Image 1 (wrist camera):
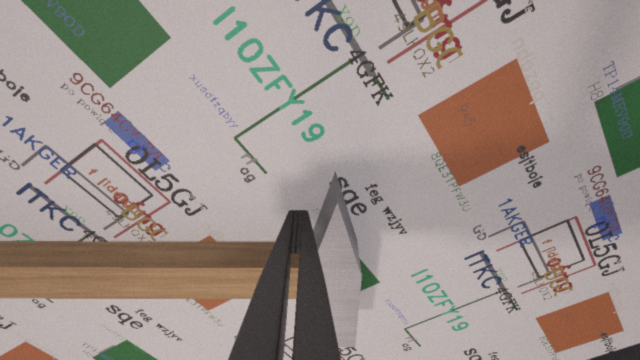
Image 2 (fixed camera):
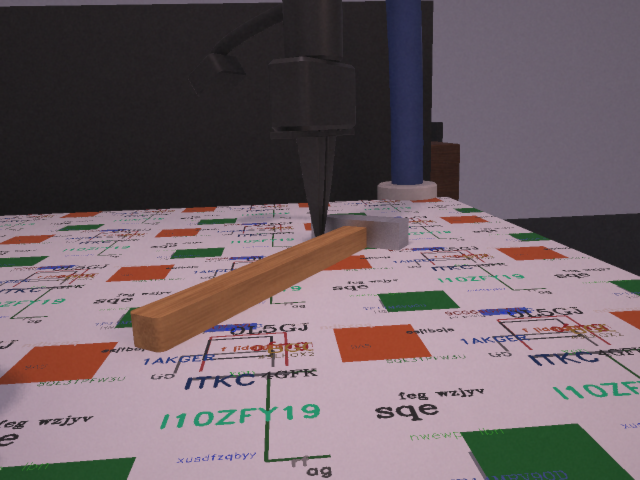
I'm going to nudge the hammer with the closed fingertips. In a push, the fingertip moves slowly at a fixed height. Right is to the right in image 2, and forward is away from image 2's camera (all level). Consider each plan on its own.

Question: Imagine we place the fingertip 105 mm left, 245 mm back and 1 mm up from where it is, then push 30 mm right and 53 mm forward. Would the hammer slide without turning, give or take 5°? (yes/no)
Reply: yes

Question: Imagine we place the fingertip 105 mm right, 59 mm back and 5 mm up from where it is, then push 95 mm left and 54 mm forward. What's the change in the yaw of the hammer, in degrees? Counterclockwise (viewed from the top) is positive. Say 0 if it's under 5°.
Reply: 21

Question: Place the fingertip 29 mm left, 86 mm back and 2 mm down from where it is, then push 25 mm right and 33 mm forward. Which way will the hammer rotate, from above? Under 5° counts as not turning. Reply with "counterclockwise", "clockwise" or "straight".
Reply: straight

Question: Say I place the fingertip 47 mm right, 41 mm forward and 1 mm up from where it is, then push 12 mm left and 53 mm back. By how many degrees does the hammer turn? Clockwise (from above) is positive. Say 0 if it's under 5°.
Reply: 0

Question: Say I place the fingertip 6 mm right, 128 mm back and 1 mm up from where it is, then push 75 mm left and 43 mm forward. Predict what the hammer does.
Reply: It slides, and turns clockwise by about 30° (seen from above).

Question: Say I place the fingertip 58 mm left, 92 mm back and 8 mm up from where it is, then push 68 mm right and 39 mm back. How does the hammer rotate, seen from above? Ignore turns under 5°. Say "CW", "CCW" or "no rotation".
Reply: CCW
